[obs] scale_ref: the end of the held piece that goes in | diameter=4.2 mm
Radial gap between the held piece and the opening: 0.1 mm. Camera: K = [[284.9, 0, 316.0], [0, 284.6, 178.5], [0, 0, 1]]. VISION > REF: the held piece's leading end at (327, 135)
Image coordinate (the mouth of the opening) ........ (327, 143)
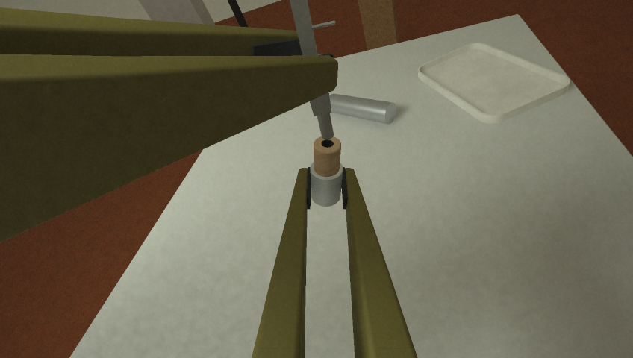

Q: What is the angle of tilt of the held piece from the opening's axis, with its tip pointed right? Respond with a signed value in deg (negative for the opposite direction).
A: +10
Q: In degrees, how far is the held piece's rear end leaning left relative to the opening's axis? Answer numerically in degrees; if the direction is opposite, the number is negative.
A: +10
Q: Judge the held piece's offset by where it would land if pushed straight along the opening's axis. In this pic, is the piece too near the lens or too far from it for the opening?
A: Too near
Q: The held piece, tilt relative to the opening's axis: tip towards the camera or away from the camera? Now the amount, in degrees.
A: Away, 5°
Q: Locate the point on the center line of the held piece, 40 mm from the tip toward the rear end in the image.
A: (301, 11)
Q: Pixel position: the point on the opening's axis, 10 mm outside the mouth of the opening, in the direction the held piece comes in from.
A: (328, 121)
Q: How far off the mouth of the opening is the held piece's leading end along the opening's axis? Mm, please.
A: 10 mm
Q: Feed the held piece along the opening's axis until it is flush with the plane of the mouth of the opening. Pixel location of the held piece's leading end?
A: (327, 156)
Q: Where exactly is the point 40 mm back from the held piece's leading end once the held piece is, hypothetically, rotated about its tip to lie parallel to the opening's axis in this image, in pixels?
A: (332, 3)
